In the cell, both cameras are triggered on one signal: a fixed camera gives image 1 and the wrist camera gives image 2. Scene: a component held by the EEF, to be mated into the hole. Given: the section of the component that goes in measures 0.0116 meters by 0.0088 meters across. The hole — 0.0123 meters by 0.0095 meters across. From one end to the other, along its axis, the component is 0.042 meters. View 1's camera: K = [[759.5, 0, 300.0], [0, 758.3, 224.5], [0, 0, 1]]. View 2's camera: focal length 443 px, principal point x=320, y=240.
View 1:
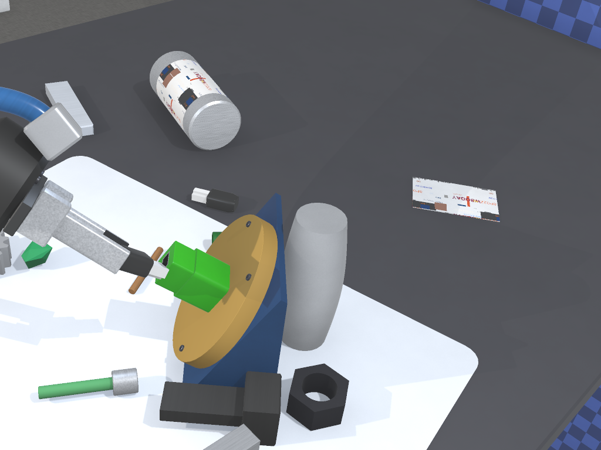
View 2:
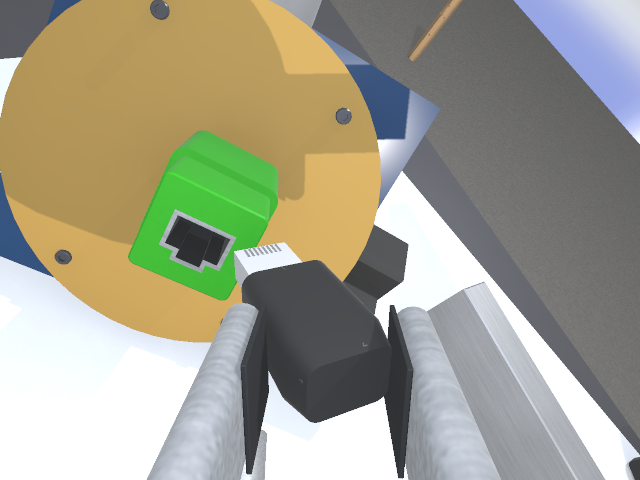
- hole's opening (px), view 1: x=165, y=261
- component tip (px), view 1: x=163, y=270
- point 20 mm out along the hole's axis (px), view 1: x=139, y=248
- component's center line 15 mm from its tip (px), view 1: x=144, y=264
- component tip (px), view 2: x=259, y=259
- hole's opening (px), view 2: x=197, y=241
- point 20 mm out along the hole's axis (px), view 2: x=178, y=283
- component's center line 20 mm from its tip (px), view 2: x=294, y=307
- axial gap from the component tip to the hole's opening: 2.3 mm
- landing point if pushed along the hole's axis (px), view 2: x=260, y=255
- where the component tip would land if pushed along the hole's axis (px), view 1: x=166, y=272
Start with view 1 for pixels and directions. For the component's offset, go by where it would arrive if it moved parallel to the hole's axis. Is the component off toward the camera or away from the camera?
toward the camera
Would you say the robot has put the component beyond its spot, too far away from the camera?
No
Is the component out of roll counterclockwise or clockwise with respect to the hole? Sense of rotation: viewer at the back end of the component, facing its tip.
counterclockwise
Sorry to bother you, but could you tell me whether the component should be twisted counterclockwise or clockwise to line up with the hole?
Clockwise
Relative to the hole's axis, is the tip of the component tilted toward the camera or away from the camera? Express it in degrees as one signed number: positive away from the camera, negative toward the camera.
20
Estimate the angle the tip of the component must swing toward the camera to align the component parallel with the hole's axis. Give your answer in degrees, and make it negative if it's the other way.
20
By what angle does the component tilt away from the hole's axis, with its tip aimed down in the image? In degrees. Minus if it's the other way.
-7
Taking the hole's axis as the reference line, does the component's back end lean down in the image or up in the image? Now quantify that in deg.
down, 7°
